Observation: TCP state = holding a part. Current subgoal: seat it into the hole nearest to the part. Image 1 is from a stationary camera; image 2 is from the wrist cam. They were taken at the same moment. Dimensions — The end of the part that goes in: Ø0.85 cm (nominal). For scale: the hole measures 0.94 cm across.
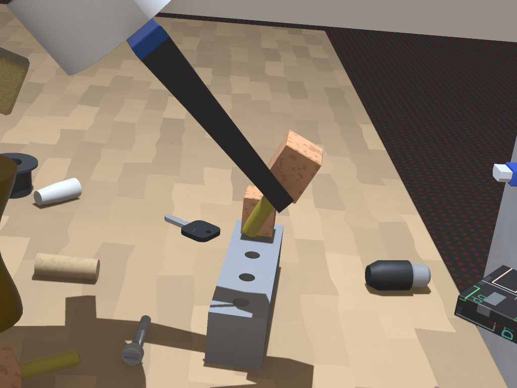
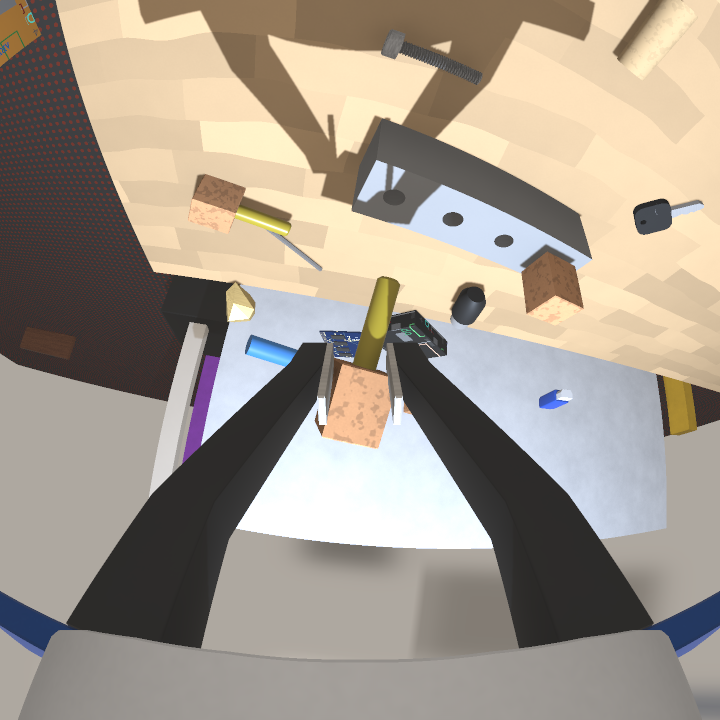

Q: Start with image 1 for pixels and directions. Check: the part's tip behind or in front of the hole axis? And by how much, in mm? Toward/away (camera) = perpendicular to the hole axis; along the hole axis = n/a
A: Behind, 1 mm
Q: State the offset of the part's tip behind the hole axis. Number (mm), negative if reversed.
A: 1
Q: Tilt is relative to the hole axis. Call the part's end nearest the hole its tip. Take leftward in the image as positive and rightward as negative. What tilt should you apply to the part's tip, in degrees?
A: -25°
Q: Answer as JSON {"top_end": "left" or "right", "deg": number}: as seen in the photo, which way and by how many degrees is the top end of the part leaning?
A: {"top_end": "right", "deg": 25}
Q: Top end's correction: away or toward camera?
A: away
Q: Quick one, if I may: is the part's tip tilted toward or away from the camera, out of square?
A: Away
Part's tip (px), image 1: (248, 232)
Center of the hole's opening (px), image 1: (240, 302)
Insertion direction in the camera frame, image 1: [-0.09, 0.91, 0.40]
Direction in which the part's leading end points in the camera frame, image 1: [-0.49, 0.75, 0.44]
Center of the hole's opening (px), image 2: (394, 197)
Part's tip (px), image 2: (389, 279)
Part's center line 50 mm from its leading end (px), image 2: (350, 414)
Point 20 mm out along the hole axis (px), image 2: (391, 232)
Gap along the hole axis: 42 mm
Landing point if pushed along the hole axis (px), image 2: (395, 198)
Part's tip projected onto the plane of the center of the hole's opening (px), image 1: (241, 301)
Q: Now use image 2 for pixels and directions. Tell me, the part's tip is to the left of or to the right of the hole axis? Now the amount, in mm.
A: Right, 1 mm
